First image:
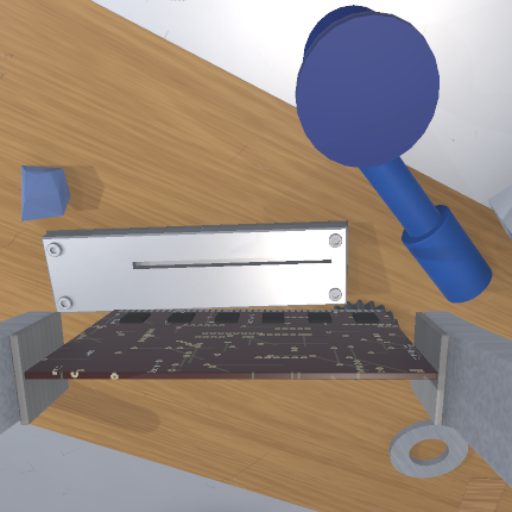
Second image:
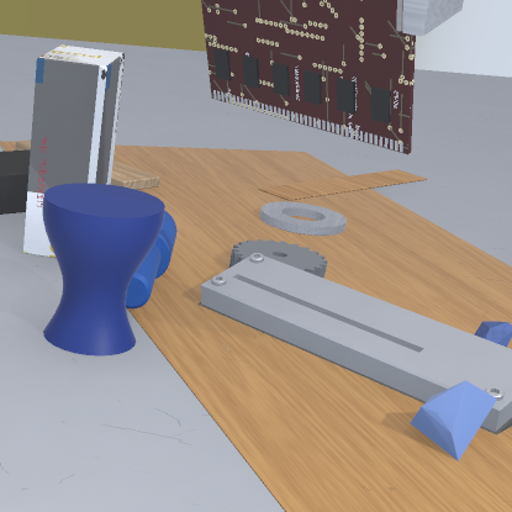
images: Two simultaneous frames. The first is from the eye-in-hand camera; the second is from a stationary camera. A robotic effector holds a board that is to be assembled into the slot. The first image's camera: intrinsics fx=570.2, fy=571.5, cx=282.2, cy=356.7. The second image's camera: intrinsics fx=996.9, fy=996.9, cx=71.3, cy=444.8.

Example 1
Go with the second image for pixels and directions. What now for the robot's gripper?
Swing the board's tail end 4.8° to the right and 6.5° further from the camera, pivoting on its leading end. Shift the board 11.2 mm to the right and 4.7 mm nearer to the camera. Then guide it straight in.
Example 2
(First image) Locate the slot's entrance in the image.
(232, 262)
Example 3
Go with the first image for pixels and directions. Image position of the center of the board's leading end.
(249, 311)
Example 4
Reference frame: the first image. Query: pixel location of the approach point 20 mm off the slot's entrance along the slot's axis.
(228, 274)
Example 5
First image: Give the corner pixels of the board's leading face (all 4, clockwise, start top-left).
(121, 309), (376, 309), (376, 314), (121, 314)
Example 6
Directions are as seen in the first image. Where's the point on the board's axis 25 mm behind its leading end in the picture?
(244, 329)
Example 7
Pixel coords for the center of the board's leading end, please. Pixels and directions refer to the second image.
(303, 123)
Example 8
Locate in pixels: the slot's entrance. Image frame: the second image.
(321, 310)
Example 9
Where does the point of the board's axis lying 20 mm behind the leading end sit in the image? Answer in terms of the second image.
(301, 70)
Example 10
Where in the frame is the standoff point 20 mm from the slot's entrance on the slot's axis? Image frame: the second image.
(325, 266)
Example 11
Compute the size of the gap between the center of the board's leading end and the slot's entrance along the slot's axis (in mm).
75.0
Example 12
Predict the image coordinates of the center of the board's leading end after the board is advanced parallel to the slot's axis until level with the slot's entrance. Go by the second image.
(293, 303)
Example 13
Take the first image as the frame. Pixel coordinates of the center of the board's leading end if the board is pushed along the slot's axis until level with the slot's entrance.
(257, 255)
